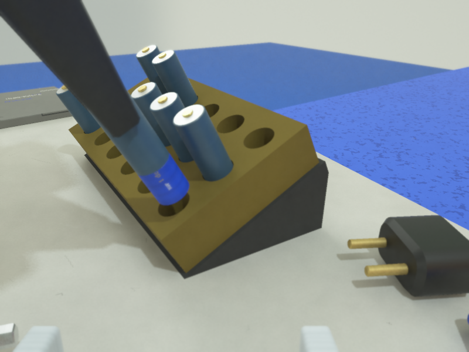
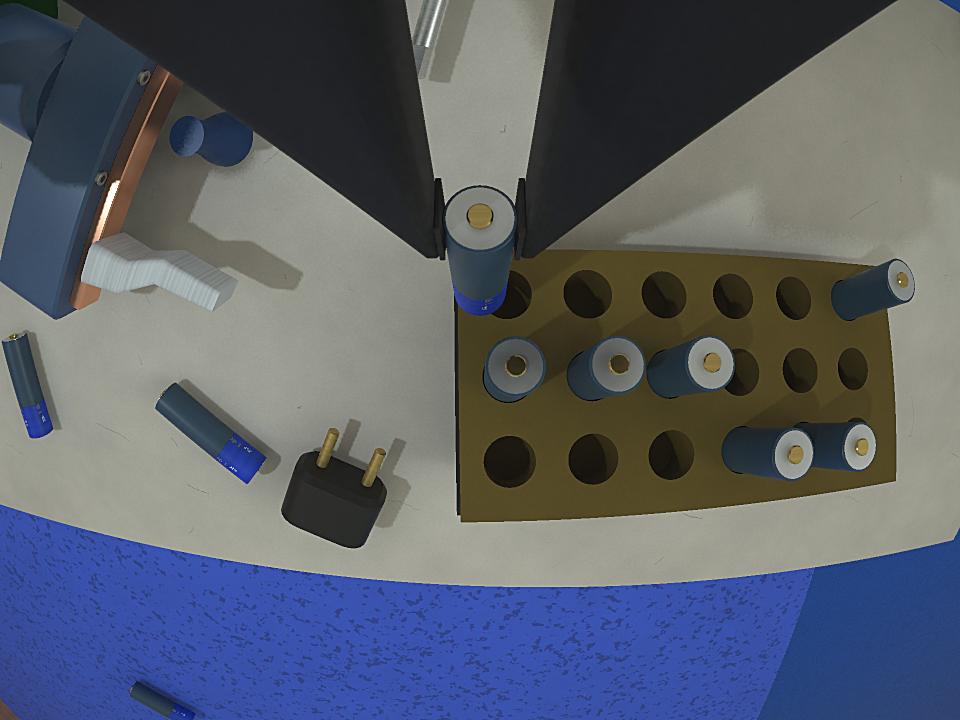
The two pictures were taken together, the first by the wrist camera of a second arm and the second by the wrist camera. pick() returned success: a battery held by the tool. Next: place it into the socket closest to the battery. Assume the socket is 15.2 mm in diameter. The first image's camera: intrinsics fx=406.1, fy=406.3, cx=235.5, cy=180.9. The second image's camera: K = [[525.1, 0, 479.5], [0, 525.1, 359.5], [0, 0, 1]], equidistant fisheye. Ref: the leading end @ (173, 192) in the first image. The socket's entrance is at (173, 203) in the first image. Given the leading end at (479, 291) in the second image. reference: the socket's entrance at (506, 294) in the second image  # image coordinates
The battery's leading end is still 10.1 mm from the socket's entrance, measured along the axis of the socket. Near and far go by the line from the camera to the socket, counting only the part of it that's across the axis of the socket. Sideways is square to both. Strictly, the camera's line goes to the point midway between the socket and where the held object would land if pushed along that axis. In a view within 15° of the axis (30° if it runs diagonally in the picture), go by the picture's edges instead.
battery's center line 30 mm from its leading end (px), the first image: (133, 136)
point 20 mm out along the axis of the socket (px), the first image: (151, 169)
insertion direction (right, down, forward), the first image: [0.36, 0.71, 0.61]
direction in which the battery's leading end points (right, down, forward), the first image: [0.39, 0.69, 0.62]
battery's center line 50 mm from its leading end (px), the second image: (479, 217)
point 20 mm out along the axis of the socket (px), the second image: (510, 276)
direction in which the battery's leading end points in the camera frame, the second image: [0.00, 0.15, 0.99]
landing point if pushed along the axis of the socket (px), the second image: (479, 299)
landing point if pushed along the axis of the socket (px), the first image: (184, 209)
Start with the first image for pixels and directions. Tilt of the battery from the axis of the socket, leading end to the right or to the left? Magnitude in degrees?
right, 2.0°
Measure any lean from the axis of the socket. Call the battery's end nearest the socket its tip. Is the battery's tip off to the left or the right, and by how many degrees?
The right, 2.0°
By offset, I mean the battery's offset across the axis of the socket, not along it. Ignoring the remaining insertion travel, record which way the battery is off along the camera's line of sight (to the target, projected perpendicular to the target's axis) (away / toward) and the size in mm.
Toward, 7.7 mm
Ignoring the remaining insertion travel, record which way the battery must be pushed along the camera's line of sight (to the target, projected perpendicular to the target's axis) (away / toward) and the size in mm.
Away, 7.7 mm
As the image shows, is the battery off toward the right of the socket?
Yes
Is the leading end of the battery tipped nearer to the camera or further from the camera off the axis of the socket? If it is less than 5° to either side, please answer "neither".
neither
